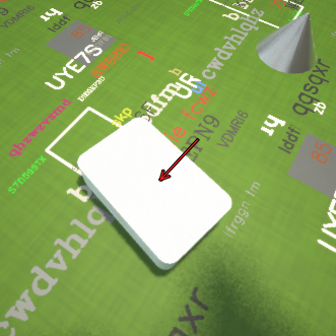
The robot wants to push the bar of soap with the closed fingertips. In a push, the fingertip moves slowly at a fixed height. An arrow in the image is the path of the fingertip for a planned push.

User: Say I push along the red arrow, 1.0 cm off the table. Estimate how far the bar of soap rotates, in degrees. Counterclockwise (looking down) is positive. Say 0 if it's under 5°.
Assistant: 0
